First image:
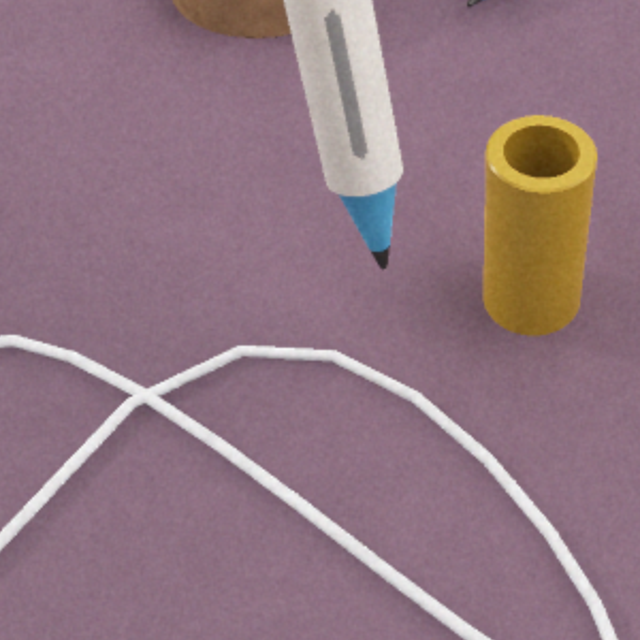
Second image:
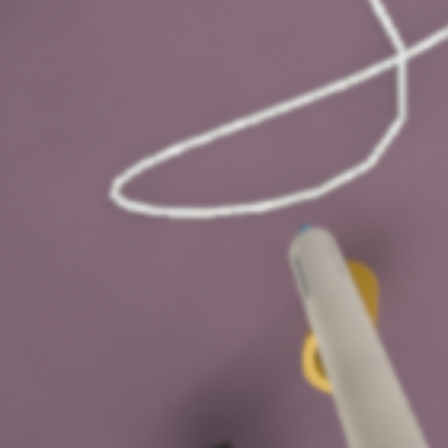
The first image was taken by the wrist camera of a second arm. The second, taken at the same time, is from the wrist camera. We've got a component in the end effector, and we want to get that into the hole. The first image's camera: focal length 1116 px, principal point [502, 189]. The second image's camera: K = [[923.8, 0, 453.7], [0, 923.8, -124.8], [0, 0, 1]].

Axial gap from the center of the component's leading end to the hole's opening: 0.3 mm
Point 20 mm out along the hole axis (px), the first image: [548, 54]
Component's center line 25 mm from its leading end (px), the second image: [319, 266]
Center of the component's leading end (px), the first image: [383, 267]
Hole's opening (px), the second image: [338, 358]
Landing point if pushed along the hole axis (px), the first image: [383, 268]
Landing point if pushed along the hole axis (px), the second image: [303, 225]
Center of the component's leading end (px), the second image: [303, 225]
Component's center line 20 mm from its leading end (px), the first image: [359, 150]
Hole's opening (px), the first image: [541, 151]
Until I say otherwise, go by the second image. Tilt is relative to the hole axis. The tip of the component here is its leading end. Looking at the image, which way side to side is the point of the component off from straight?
Left
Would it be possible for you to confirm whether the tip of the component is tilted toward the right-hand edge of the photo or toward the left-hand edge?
It is tilted toward the left-hand edge.
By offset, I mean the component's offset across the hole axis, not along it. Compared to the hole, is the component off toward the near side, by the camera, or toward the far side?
Toward the near side, 31.2 mm.
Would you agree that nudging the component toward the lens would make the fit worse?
Yes
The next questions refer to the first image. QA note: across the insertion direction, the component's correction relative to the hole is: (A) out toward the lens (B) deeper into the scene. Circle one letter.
B
